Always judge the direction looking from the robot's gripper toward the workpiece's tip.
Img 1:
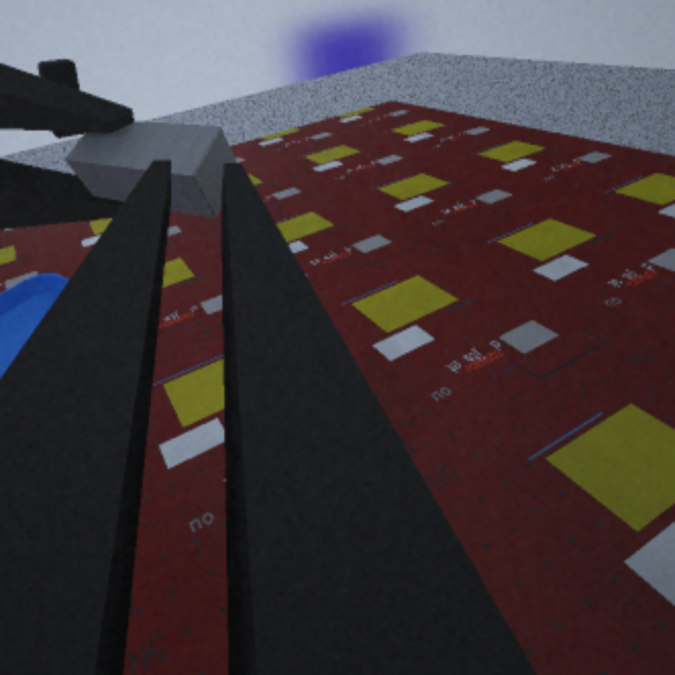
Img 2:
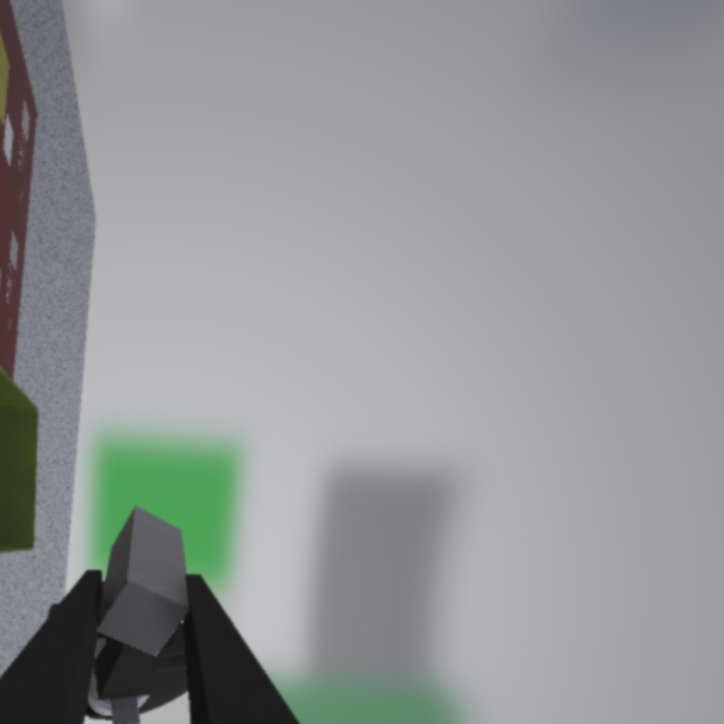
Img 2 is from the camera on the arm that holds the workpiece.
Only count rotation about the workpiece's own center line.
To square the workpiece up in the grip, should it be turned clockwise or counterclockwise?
Counterclockwise
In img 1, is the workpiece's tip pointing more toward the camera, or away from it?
Toward
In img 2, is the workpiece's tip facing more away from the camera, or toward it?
Away
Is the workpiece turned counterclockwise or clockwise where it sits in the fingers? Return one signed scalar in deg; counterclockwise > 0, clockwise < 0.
-26.8
